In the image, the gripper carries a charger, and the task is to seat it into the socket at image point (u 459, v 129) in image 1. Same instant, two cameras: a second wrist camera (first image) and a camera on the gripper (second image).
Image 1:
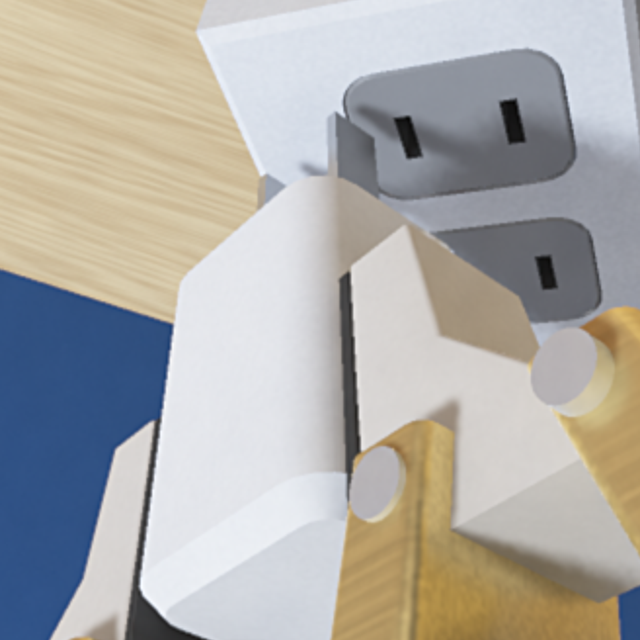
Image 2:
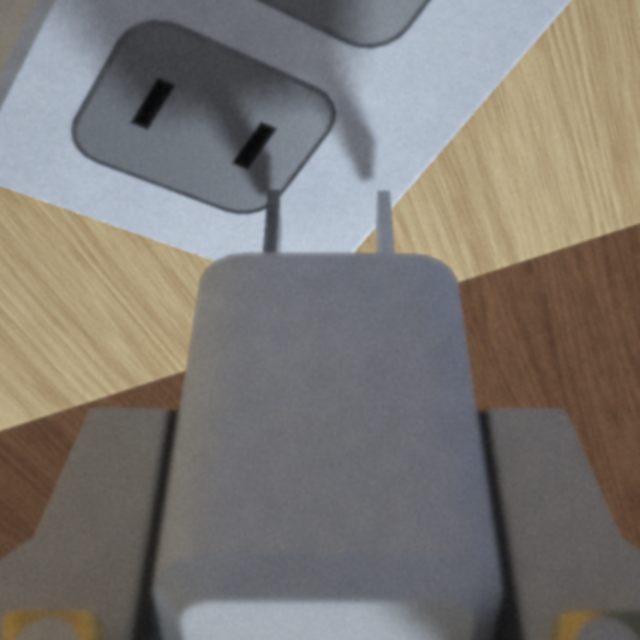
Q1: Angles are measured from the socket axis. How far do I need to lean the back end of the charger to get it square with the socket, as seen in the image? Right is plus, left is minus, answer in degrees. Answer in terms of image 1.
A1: -7°

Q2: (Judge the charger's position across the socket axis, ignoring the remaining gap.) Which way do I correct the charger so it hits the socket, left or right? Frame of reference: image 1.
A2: right

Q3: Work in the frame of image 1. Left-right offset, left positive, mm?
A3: 17.2 mm

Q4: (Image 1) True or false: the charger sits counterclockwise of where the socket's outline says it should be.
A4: True.

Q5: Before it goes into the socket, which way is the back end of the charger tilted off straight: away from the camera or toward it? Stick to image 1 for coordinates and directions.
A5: The back end is tilted 2° toward the camera.

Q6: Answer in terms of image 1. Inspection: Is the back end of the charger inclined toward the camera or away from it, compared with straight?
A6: The back end is inclined 2° toward the camera.

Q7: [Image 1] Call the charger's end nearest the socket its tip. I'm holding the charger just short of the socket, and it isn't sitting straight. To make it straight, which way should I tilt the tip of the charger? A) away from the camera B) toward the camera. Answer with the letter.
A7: B

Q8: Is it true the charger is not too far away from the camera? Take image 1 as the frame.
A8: No

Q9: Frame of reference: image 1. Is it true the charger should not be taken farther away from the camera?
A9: Yes
